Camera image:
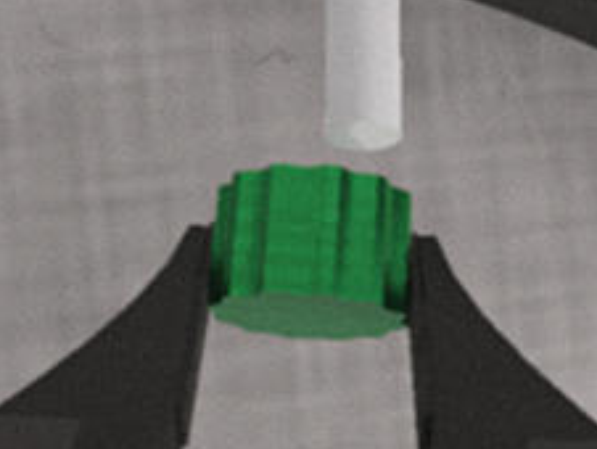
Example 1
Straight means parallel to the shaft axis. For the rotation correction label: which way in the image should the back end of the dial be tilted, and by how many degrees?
Right, 3°
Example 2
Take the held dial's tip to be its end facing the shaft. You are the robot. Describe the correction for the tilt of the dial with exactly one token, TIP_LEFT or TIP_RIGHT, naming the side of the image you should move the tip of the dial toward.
TIP_LEFT
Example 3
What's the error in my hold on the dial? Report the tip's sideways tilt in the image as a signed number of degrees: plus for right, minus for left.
3°
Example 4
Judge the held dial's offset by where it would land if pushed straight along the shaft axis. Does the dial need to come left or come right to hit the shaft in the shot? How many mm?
Right, 5.1 mm
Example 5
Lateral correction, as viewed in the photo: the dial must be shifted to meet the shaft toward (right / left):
Right
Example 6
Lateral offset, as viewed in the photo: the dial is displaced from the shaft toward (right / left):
Left
